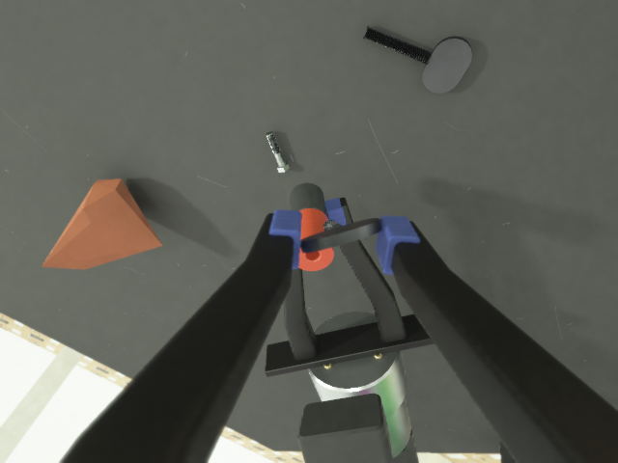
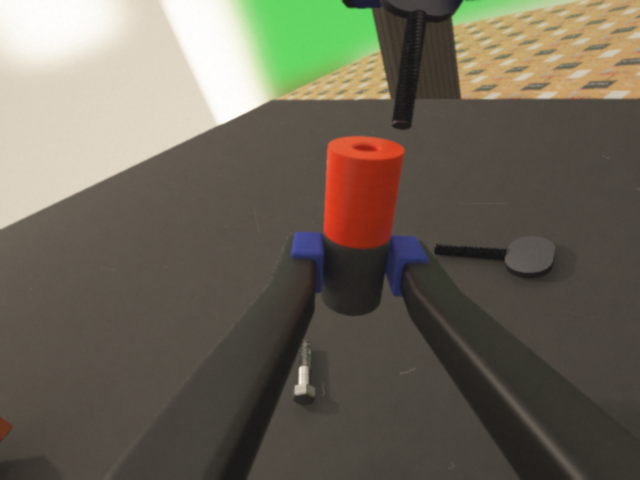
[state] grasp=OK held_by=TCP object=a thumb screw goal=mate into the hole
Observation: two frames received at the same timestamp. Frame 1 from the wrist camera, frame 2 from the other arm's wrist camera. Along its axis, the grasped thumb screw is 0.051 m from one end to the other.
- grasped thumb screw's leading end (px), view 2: (401, 126)
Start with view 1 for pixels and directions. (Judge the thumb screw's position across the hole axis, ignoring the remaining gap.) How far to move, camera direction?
17.2 mm away from the camera.
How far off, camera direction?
17.2 mm too close to the camera.
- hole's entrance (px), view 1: (312, 256)
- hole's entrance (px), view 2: (365, 147)
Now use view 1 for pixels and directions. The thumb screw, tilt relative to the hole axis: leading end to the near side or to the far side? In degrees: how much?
far side, 35 degrees
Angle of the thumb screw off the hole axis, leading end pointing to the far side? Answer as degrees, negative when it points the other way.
35
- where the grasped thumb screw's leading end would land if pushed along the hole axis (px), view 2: (400, 132)
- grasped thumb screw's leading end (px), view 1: (329, 226)
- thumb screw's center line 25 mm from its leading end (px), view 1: (335, 230)
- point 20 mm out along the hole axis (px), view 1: (316, 288)
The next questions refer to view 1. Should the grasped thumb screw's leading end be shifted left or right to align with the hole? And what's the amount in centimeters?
left, 0.92 cm
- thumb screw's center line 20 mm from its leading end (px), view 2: (410, 59)
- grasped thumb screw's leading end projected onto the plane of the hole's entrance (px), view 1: (329, 224)
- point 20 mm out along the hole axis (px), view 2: (374, 59)
